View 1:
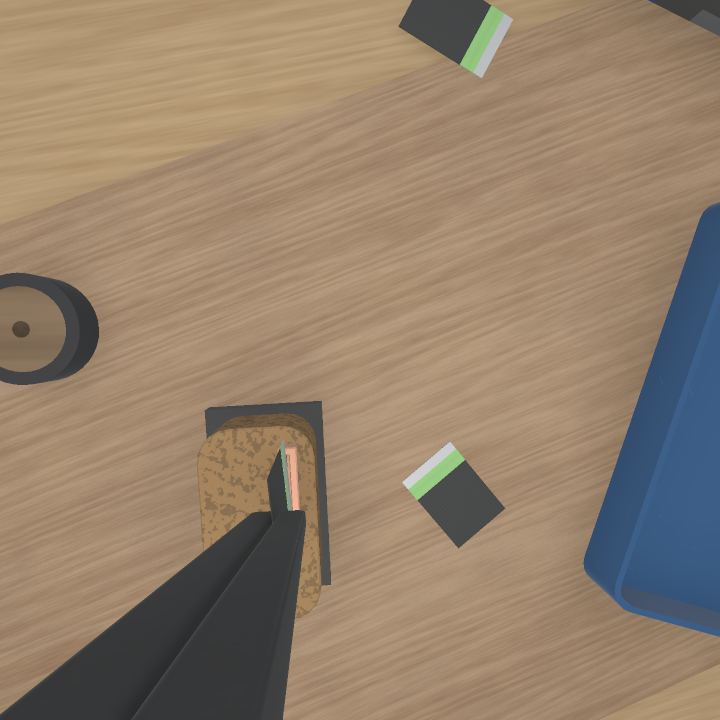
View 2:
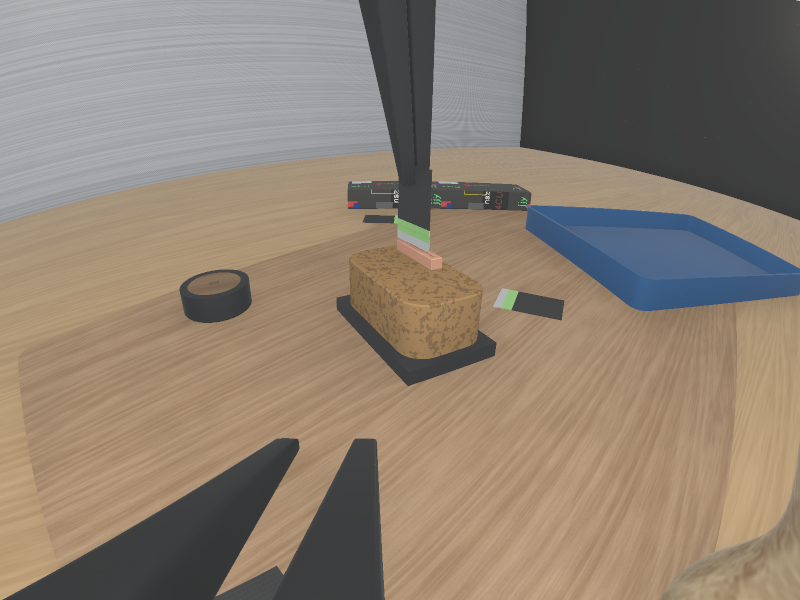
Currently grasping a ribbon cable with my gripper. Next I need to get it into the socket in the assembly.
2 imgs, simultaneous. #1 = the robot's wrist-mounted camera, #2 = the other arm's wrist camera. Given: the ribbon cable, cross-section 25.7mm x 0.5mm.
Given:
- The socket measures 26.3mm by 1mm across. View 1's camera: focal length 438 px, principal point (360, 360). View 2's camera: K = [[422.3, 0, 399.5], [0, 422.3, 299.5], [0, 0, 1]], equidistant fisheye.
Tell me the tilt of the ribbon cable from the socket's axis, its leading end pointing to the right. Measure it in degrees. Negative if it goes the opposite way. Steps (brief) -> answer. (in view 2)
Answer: Leading end at (412, 244)
20 mm back along its center line: (413, 203)
If it were straight, that would be at (413, 203)
The difference has a component of 0.1 px to the left
At about 2.18 px/mm, that's 0.1 / 2.18 = 0.0 mm
Its tail end leans asin(0.0 / 20) = 0° that way
=> 0
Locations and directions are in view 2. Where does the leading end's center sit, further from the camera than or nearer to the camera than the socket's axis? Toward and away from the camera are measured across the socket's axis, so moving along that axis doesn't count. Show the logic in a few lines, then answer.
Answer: View 2: leading end at (412, 244), socket at (418, 247)
View 1: leading end at (288, 480), socket at (289, 496)
Let g be the gap along the axis, d the offset away from view 2's camera, and s the offset to the right in view 2
s ≈ -2.9 mm
In view 2 it looks 1.6 mm out along the axis: 0.95 g + 0.32 d = 1.6
In view 1 it looks -4.7 mm out along the axis: 0.36 g - 0.89 d + 0.27 s = -4.7
Solving: g = 0.2 mm, d = 4.5 mm
=> further
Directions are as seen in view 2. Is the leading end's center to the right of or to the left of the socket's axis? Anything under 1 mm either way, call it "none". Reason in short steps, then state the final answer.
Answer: Leading end at (412, 244), socket at (418, 247)
Gap along the axis ≈ 0.2 mm
Pushed straight in, it lands at (412, 244)
Its miss has a component of 6.2 px to the left
Scale that way ≈ 2.13 px/mm
Offset = 6.2 / 2.13 = 2.9 mm
=> left
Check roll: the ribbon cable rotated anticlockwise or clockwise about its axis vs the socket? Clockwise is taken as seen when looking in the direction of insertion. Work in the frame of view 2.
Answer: anticlockwise
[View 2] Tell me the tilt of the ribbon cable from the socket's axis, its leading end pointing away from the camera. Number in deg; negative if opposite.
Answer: 0
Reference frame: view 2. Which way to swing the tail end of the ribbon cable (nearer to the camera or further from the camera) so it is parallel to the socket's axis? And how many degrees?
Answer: 0°
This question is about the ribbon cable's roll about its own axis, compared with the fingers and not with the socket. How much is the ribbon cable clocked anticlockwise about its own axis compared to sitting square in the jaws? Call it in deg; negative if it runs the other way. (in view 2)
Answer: 3
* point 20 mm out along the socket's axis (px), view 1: (283, 523)
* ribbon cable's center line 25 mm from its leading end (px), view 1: (279, 511)
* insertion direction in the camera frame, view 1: [-0.08, -0.06, 1.00]
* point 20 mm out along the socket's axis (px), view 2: (420, 206)
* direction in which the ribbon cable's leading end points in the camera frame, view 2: [-0.02, 0.90, 0.44]
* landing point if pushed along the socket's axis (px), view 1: (288, 479)
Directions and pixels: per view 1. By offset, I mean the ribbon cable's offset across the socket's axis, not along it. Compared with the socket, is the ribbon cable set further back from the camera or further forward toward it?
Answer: Further forward
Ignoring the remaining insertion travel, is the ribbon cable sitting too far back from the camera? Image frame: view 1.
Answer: No.
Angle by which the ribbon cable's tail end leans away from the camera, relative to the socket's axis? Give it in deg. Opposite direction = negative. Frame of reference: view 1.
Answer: 0
